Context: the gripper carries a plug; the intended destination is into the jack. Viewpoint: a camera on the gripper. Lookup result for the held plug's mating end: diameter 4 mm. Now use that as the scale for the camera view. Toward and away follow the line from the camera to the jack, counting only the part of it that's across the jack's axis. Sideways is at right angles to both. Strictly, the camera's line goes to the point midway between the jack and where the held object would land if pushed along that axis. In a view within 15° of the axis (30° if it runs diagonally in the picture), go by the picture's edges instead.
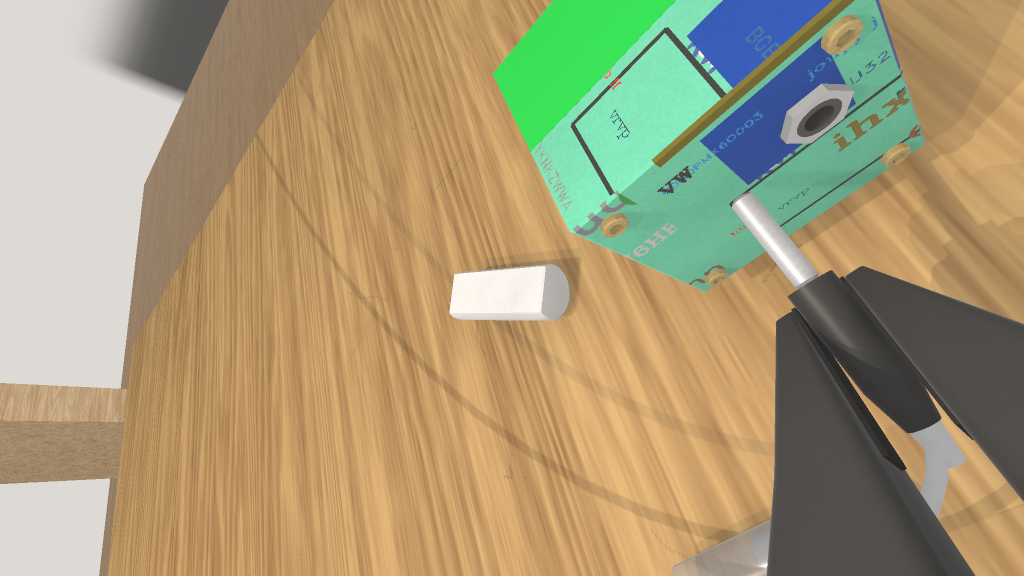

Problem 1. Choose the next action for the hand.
Tilt the plug's tail end 15° nearer to the camera, pivoting on its tip. Move the plug 0.0160 m to the right and 0.0019 m nearer to the camera. Then slide it straight in.
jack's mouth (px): [819, 118]
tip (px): [740, 198]
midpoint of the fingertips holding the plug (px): [824, 300]
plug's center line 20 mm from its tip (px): [817, 293]
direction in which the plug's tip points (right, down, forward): [-0.47, -0.82, 0.33]
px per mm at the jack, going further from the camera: 3.3
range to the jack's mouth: 9.7 cm
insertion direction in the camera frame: [-0.30, -0.80, 0.52]
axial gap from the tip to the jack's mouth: 0.0019 m
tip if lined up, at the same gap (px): [826, 126]
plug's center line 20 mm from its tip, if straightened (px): [810, 291]
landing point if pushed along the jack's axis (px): [734, 190]
